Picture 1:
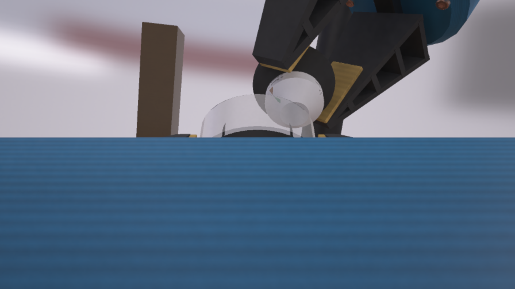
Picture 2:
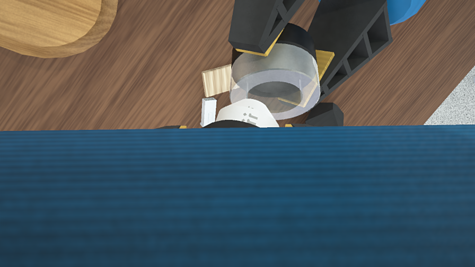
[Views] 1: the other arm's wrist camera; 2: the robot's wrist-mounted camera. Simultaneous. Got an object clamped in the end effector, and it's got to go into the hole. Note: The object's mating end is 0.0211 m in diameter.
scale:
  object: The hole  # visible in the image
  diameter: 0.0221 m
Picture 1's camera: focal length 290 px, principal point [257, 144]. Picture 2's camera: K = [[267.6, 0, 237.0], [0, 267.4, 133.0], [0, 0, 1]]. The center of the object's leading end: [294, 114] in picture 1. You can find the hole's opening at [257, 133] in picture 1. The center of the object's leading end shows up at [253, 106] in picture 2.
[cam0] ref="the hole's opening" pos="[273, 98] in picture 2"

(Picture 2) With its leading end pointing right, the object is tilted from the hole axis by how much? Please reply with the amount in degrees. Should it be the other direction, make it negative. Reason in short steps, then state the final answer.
Leading end at [253, 106]
10 mm back along its center line: [245, 132]
If it were straight, that would be at [252, 132]
The difference has a component of 7.4 px left
At about 3.04 px/mm, that's 7.4 / 3.04 = 2.4 mm
Its rear end leans asin(2.4 / 10) = 14° that way, so its leading end points right
So: 14

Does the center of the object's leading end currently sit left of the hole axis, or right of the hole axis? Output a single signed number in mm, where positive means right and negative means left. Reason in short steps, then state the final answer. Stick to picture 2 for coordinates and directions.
Leading end at [253, 106], hole at [273, 98]
Gap along the axis ≈ 10.1 mm
Pushed straight in, it lands at [253, 82]
Its miss has a component of 20.0 px left
Scale that way ≈ 2.67 px/mm
Offset = 20.0 / 2.67 = 7.5 mm
So: -7.5

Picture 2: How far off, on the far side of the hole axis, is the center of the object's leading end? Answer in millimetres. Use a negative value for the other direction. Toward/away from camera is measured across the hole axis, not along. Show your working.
Picture 2: leading end at [253, 106], hole at [273, 98]
Picture 1: leading end at [294, 114], hole at [257, 133]
Let g be the gap along the axis, d the offset away from picture 2's camera, and s the offset to the right in picture 2
s ≈ -7.5 mm
In picture 2 it looks 2.4 mm out along the axis: 0.83 g + 0.56 d + 0.02 s = 2.4
In picture 1 it looks 12.7 mm across the axis (right is positive): -0.89 d - 0.45 s = 12.7
Solving: g = 10.1 mm, d = -10.5 mm
So: -10.5

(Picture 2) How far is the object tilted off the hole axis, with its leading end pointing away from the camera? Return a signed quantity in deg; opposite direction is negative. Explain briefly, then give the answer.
Leading end at [253, 106]
10 mm back along its center line: [245, 132]
If it were straight, that would be at [252, 132]
The difference has a component of 0.6 px away from the camera
At about 1.38 px/mm, that's 0.6 / 1.38 = 0.4 mm
Its rear end leans asin(0.4 / 10) = 2° that way, so its leading end points toward the camera
So: -2
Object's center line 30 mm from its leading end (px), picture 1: [292, 74]
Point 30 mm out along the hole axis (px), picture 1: [257, 71]
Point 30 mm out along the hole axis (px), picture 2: [275, 171]
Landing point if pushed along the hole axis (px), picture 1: [296, 137]
